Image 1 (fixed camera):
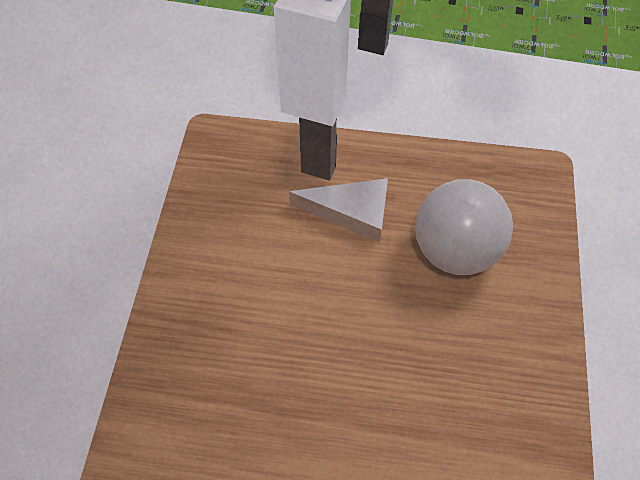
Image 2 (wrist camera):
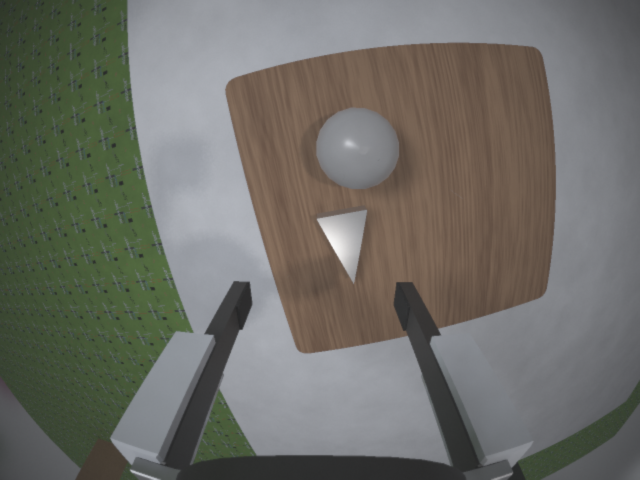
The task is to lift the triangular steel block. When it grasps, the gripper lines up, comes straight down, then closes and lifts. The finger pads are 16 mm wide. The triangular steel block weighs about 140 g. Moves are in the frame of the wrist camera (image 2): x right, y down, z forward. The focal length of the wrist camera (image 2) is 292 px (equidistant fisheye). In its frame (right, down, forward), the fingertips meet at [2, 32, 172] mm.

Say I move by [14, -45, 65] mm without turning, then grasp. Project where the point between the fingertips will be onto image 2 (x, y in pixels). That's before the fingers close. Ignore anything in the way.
[339, 224]

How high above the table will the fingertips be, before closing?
3 mm

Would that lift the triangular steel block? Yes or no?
Yes

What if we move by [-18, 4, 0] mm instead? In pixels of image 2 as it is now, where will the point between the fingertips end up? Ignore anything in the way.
[292, 301]

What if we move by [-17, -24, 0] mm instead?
[294, 254]
